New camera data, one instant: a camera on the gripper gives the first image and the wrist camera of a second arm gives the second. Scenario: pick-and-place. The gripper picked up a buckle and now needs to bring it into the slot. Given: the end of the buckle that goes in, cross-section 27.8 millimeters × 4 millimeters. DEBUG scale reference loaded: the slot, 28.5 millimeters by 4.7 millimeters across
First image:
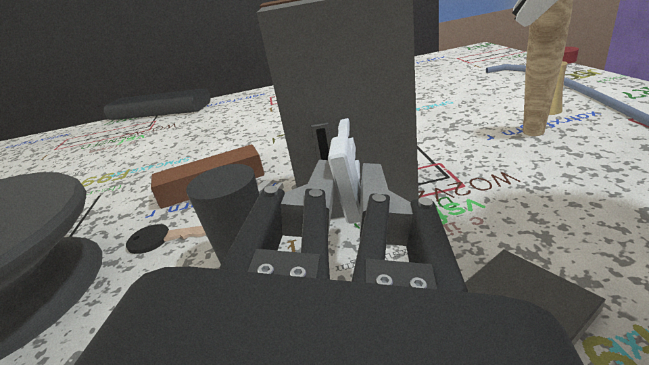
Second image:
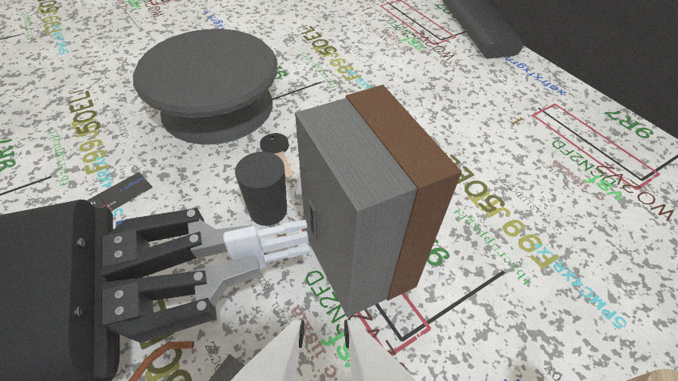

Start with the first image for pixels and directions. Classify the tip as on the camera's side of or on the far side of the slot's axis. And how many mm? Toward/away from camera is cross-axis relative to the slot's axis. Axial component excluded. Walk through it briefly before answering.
The first image: tip at (350, 143), slot at (324, 154)
The second image: tip at (307, 236), slot at (312, 221)
Let g be the gap along the axis, d the offset away from the first image's camera, and s the offset to the right in the first image
s ≈ 13.6 mm
In the first image it looks -3.2 mm out along the axis: 0.43 g + 0.9 d - 0.08 s = -3.2
In the second image it looks 5.0 mm out along the axis: 0.98 g + 0.16 d - 0.12 s = 5.0
Solving: g = 7.8 mm, d = -6.1 mm
=> Camera's side, 6.1 mm
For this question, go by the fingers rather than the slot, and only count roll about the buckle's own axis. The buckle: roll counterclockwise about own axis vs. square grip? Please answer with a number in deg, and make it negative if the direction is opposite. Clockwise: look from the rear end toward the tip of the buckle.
17
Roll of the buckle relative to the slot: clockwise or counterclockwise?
Counterclockwise
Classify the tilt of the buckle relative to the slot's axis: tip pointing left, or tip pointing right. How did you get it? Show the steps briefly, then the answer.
Tip at (350, 143)
30 mm back along its center line: (347, 174)
If it were straight, that would be at (360, 172)
The difference has a component of 12.7 px left
At about 2.45 px/mm, that's 12.7 / 2.45 = 5.2 mm
Its rear end leans asin(5.2 / 30) = 10° that way, so its tip points right
=> Right
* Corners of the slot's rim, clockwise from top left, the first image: (315, 129), (325, 127), (333, 177), (324, 179)
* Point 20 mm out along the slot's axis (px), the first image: (328, 172)
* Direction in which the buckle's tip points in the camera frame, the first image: [0.10, -0.52, 0.85]
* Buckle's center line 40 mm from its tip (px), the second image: (235, 253)
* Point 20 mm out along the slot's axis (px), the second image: (280, 233)
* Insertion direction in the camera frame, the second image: [0.90, -0.33, 0.29]
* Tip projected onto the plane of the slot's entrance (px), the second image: (320, 231)
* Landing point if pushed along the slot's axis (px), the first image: (348, 136)
